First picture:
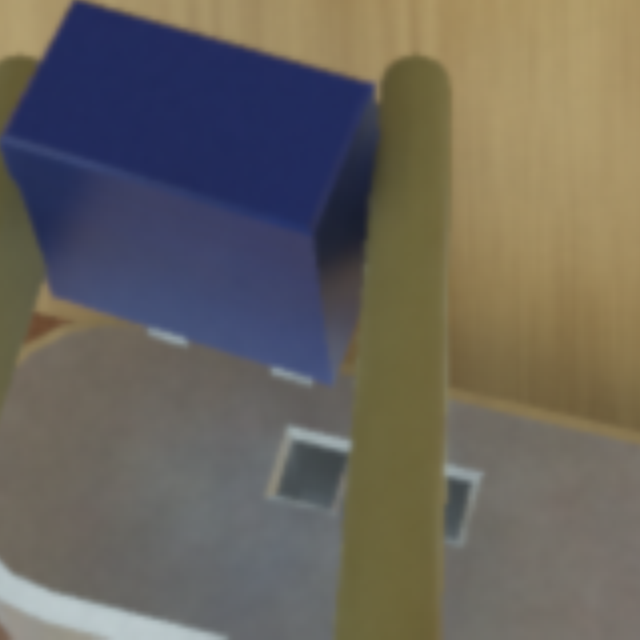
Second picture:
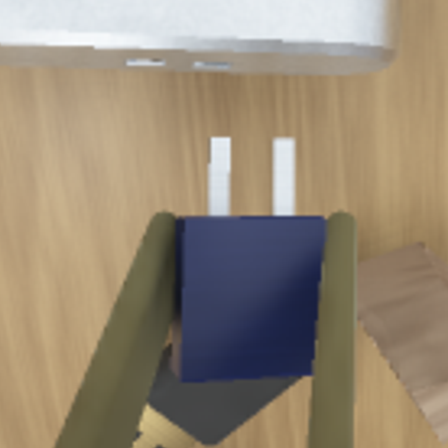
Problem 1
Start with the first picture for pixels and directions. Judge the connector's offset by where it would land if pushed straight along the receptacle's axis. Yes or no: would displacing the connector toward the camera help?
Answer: Yes
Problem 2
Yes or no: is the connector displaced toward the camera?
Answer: No
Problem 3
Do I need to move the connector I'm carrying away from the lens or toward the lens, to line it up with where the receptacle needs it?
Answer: I need to move it toward the lens.
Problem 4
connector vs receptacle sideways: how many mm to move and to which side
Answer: 6.8 mm, right
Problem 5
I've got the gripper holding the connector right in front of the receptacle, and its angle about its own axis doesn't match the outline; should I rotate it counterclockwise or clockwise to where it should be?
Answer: Rotate it 4° counterclockwise.
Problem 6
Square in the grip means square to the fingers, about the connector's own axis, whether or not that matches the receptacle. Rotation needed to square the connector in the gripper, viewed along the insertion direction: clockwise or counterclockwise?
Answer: Counterclockwise
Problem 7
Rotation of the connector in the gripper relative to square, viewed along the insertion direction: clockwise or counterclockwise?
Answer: Clockwise
